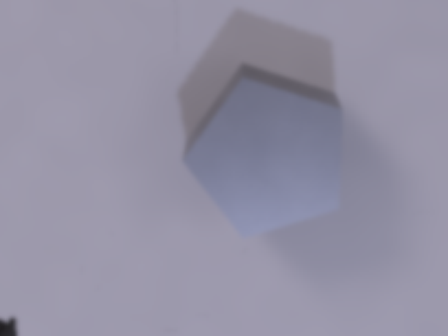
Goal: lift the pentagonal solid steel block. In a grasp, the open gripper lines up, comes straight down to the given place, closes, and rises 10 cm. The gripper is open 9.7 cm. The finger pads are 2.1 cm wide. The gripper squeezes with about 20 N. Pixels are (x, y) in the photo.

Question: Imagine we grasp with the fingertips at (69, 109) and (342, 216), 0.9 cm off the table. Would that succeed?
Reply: Yes.
